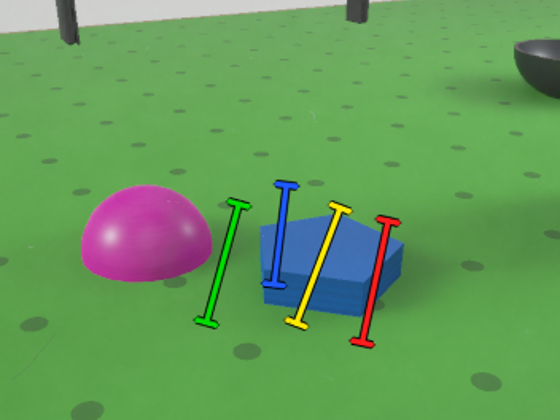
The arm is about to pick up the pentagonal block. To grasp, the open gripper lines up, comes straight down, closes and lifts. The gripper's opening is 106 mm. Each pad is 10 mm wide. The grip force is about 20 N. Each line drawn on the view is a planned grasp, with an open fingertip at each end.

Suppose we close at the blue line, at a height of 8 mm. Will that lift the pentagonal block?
No
